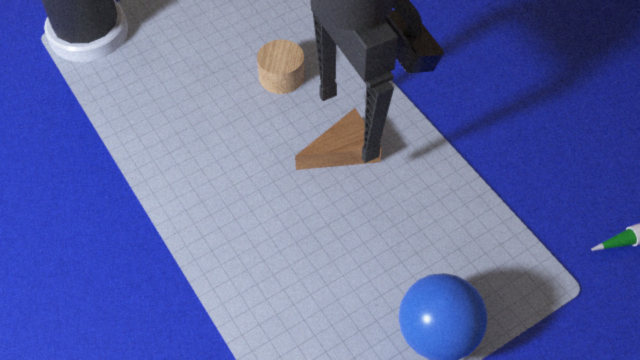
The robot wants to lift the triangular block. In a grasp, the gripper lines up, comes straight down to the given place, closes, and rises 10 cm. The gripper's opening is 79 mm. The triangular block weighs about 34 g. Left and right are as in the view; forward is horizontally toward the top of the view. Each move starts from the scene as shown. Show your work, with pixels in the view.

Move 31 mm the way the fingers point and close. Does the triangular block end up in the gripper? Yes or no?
Open fingertips: [330, 118] and [367, 173]
Their height above the table: 9 mm
Way in: clear.
The fingers overlap it by 16 mm from their tips.
Width at the pads: 46 mm
Once gripped, the pads press on it about 20° from head-on.
Weight: about 34 g
Center of mass: [343, 144], 5 mm horizontally from the middle of where it's gripped
The pads can hold that.
Answer: Yes

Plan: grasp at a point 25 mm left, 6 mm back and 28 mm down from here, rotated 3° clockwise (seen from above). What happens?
Open fingertips: [308, 120] and [340, 177]
Their height above the table: 11 mm
Way in: clear.
The fingers overlap it by 13 mm from their tips.
Width at the pads: 27 mm
Once gripped, the pads press on it about 20° from head-on.
Weight: about 34 g
Center of mass: [343, 144], 20 mm horizontally from the middle of where it's gripped
The pads can hold that.
Answer: It's held firmly, and lifts cleanly.

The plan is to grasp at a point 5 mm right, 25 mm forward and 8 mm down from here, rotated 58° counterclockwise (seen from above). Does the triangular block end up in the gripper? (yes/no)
Open fingertips: [314, 109] and [392, 113]
Their height above the table: 31 mm
Way in: clear.
Between the pads: nothing. They close 7 mm short of it.
Answer: no

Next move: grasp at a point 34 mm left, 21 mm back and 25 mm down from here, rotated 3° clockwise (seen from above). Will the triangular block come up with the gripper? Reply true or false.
Open fingertips: [298, 130] and [331, 188]
Their height above the table: 15 mm
Way in: clear.
The fingers overlap it by 10 mm from their tips.
Width at the pads: 17 mm
Once gripped, the pads press on it about 20° from head-on.
Weight: about 34 g
Center of mass: [343, 144], 35 mm horizontally from the middle of where it's gripped
The pads can hold that.
Answer: true

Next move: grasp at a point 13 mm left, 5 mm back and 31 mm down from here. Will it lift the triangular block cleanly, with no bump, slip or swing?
Open fingertips: [317, 121] and [354, 177]
Their height above the table: 9 mm
Way in: clear.
The fingers overlap it by 16 mm from their tips.
Width at the pads: 36 mm
Once gripped, the pads press on it about 20° from head-on.
Weight: about 34 g
Center of mass: [343, 144], 9 mm horizontally from the middle of where it's gripped
The pads can hold that.
Answer: Yes
